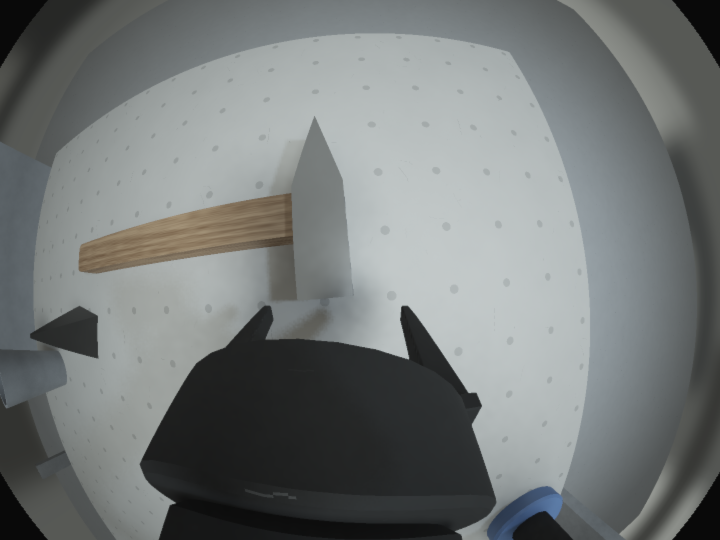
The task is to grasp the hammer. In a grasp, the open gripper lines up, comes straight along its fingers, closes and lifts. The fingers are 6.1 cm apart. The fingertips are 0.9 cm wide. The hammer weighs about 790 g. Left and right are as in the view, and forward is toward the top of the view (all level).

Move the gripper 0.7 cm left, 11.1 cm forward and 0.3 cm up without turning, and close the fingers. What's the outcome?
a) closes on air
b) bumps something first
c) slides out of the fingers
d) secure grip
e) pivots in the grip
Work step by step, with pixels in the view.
Open fingertips: [275, 115] and [380, 110]
Their height above the table: 5.3 cm
Way in: clear.
Between the pads: nothing. They close 2.3 cm short of it.
Answer: a
